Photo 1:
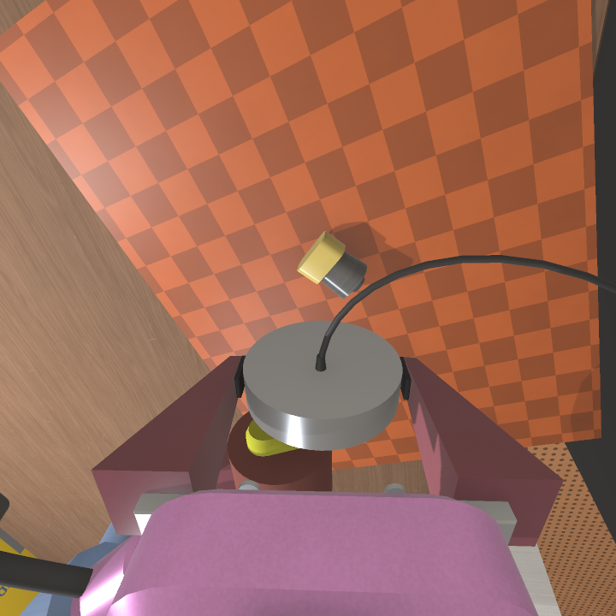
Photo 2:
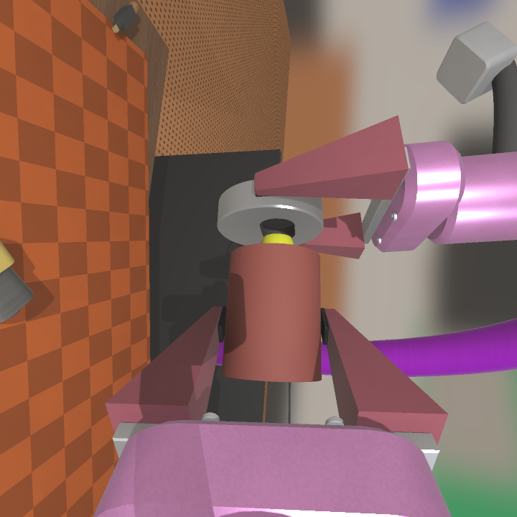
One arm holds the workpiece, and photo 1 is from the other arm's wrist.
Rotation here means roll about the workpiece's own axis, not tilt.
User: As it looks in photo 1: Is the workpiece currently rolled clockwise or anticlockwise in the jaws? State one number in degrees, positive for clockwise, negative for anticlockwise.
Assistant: -11
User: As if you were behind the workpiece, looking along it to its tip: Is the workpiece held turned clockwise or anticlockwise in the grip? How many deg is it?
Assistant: clockwise, 11°
